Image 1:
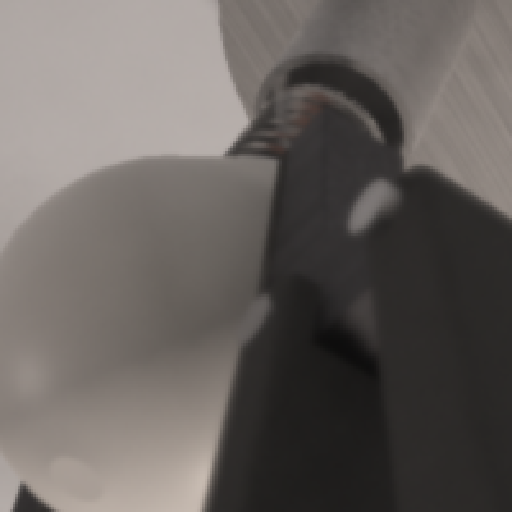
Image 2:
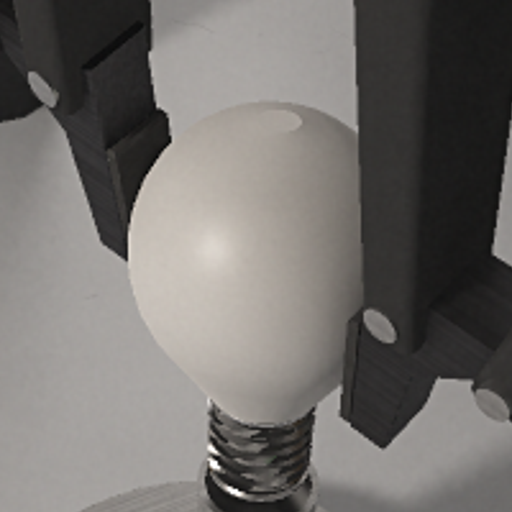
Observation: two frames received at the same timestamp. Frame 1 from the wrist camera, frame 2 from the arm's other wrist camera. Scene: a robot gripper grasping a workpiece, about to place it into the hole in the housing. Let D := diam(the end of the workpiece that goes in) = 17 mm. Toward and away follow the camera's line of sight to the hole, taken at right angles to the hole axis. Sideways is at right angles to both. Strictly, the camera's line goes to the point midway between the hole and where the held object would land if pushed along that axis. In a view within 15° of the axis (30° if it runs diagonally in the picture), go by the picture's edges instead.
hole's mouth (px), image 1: (333, 126)
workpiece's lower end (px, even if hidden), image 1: (324, 142)
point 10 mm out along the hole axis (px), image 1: (308, 170)
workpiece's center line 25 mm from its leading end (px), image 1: (234, 264)
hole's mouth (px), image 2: (258, 481)
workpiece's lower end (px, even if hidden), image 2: (258, 467)
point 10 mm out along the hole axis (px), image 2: (262, 440)
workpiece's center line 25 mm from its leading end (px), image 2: (266, 342)
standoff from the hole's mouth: 3.4 mm
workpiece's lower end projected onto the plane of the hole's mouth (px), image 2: (257, 480)
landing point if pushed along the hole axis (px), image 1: (332, 128)
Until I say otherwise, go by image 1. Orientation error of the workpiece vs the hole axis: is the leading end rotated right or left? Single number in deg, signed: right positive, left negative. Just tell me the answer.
4
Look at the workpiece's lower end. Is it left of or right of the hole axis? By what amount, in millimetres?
0.1 mm left
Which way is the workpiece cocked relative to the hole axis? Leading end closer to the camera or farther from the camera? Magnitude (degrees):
4° closer
